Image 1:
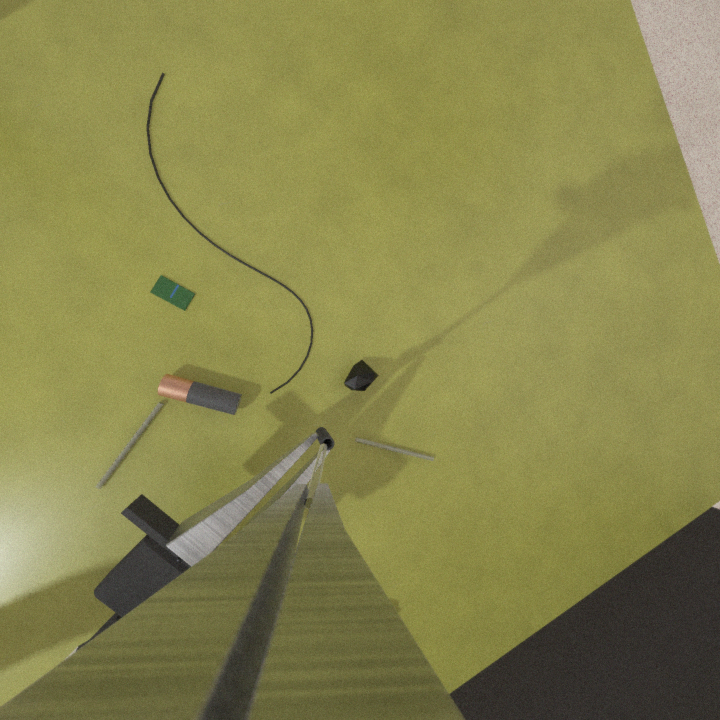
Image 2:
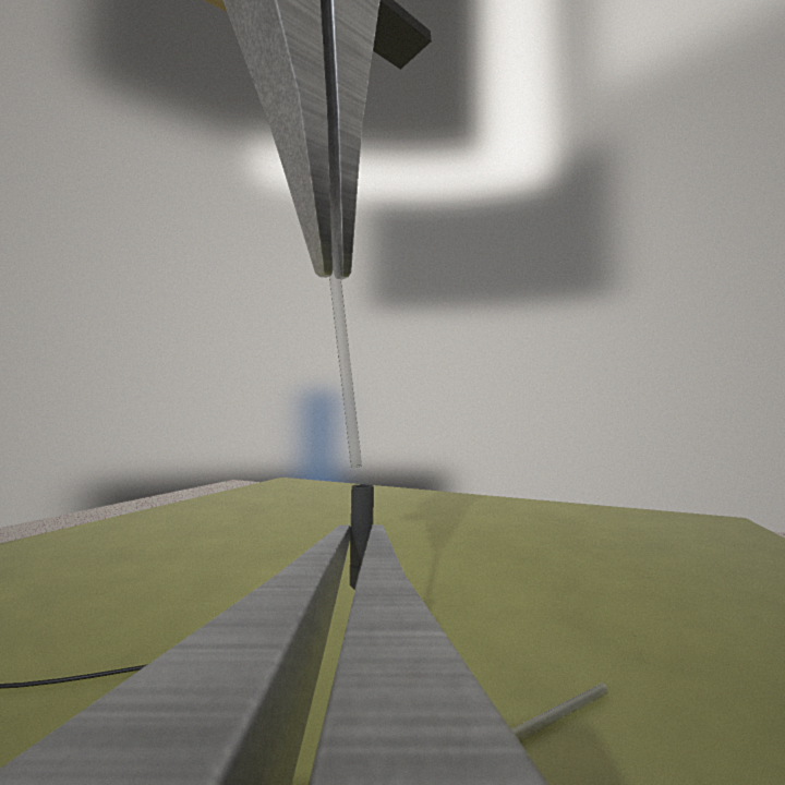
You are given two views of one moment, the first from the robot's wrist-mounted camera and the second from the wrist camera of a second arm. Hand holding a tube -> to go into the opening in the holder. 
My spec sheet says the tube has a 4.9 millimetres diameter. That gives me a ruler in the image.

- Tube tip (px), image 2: (356, 466)
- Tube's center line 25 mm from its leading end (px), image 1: (321, 457)
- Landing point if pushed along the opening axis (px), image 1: (322, 444)
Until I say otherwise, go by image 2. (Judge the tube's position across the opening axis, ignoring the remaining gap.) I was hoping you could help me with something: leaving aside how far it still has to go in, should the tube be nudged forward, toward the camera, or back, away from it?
back
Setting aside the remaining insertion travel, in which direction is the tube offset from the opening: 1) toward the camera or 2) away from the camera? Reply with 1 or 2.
1
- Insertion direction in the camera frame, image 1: [-0.23, 0.02, 0.97]
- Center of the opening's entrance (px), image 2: (362, 486)
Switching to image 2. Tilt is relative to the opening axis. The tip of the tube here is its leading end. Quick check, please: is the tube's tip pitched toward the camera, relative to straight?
No
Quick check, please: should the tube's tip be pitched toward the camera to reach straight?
Yes
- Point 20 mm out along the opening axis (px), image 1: (331, 450)
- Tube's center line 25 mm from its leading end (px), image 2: (349, 407)
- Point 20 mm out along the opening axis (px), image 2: (363, 438)
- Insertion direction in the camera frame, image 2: [-0.01, 1.00, -0.08]
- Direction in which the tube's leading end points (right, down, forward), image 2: [0.10, 0.99, 0.06]
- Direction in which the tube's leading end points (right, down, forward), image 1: [-0.05, 0.00, 1.00]
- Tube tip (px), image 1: (323, 447)
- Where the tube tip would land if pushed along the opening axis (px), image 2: (356, 487)
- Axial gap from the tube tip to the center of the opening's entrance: 8.7 mm
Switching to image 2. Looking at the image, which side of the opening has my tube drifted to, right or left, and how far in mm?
Left, 2.8 mm
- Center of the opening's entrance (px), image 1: (327, 443)
